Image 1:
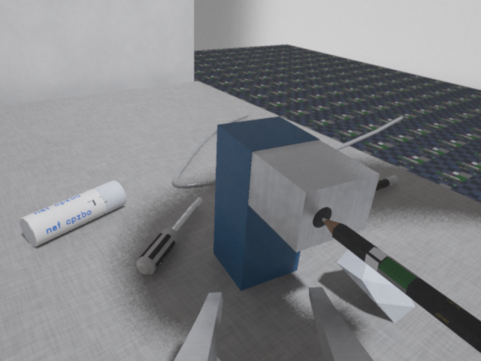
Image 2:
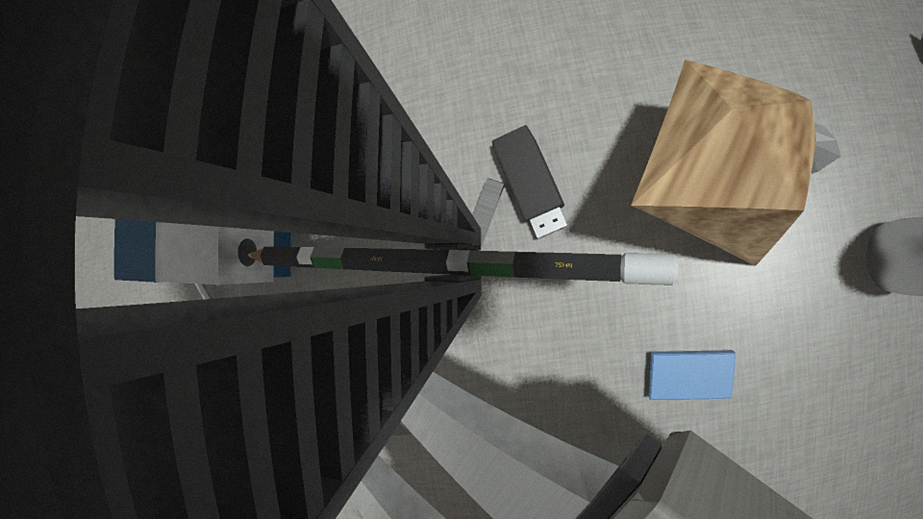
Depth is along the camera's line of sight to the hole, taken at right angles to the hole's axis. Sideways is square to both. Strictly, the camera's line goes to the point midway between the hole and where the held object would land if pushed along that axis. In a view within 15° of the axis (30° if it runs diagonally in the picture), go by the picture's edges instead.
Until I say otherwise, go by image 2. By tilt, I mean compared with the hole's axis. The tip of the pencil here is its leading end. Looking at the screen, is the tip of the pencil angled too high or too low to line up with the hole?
Too high
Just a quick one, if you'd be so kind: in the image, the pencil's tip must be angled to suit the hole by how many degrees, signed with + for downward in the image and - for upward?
+2°
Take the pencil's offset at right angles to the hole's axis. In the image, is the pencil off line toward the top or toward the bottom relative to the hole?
Toward the bottom
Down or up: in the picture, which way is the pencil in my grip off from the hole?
down
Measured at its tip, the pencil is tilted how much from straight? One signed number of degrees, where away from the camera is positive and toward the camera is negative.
+4°
